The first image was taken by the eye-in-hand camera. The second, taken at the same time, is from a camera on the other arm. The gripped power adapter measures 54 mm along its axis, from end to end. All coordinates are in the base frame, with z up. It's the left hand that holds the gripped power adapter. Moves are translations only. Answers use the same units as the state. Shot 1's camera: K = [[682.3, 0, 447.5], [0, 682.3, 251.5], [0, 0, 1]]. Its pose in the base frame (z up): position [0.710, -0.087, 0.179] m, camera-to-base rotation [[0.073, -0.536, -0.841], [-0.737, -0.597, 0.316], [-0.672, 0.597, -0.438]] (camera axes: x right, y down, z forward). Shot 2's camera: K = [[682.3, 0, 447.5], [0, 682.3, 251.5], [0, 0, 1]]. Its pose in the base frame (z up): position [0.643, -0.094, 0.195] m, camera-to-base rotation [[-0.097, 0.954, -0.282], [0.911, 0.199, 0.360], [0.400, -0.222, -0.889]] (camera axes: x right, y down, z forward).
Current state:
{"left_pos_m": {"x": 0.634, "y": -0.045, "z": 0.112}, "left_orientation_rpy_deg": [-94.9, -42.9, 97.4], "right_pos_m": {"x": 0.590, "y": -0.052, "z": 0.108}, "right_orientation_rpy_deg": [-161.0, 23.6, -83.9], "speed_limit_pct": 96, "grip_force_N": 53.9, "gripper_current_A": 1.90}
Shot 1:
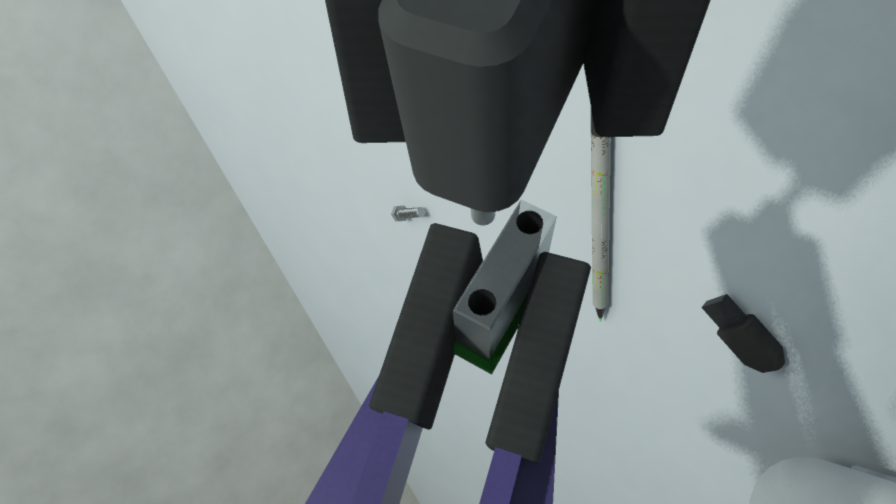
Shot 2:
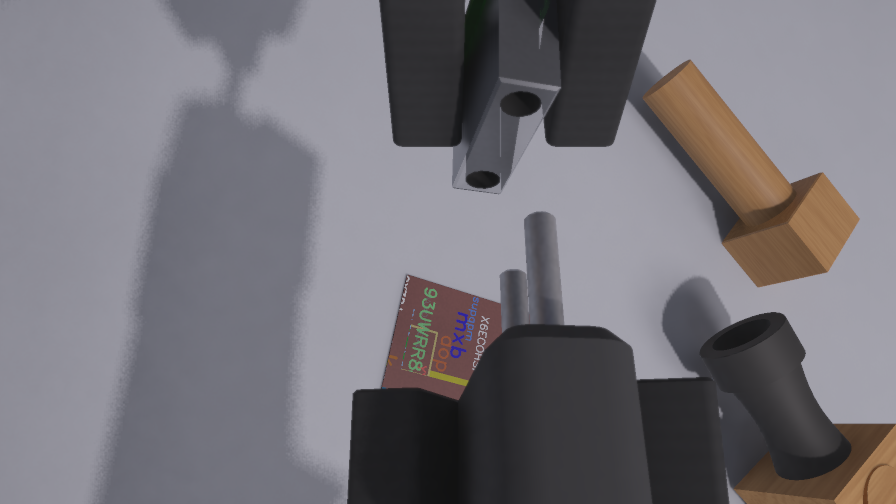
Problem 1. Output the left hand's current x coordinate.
0.634

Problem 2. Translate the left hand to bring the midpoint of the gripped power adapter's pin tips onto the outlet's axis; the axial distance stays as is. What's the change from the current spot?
{"x": -0.002, "y": -0.009, "z": 0.009}
